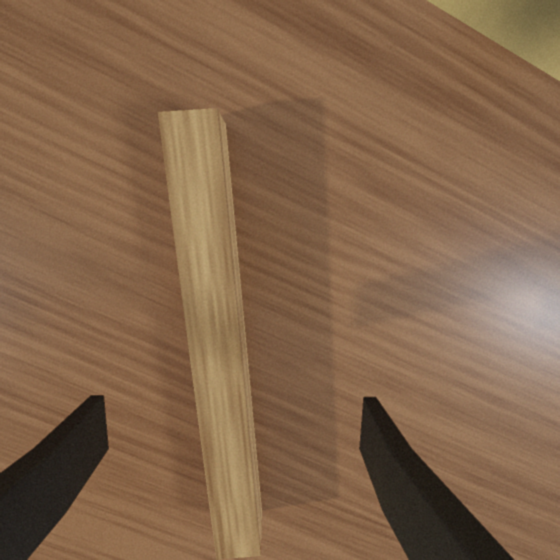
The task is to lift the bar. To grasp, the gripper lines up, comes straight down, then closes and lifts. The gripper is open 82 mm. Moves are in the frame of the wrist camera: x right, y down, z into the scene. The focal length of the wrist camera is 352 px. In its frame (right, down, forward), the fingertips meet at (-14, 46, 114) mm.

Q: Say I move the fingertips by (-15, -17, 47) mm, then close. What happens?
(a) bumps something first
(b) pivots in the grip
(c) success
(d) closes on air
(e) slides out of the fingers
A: c

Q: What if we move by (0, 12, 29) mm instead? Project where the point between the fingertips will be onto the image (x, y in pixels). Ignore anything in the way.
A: (244, 422)
